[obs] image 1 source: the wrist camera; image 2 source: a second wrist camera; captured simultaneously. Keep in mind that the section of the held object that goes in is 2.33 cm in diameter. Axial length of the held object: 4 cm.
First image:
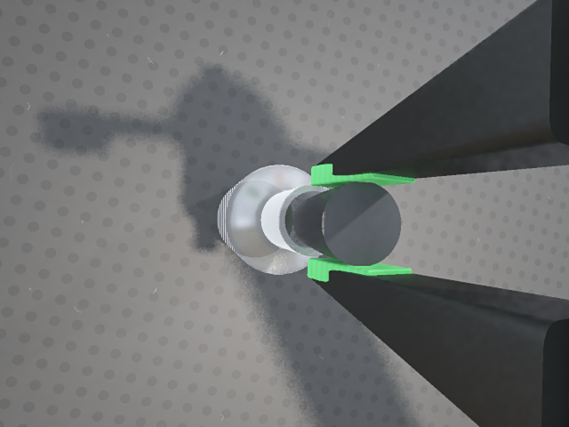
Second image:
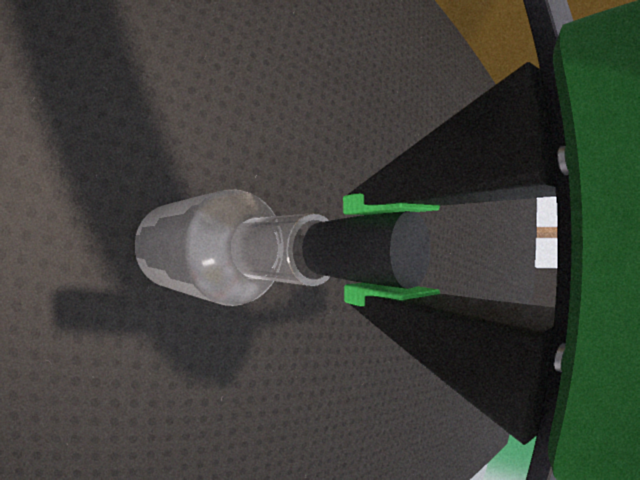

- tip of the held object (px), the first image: (318, 222)
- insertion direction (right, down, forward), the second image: [-0.70, 0.00, 0.72]
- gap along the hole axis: 4.2 mm
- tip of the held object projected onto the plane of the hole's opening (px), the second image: (314, 248)
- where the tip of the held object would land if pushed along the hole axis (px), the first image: (315, 222)
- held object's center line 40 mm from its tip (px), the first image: (362, 223)
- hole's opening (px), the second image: (315, 249)
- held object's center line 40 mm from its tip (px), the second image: (411, 249)
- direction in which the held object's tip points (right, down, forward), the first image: [-0.23, 0.01, 0.97]
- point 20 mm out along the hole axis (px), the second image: (354, 250)
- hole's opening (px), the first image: (313, 220)
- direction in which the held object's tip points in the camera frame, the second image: [-0.70, 0.00, 0.72]
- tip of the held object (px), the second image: (321, 248)
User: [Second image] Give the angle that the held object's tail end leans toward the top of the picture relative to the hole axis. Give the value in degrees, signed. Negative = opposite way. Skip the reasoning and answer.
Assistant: 0
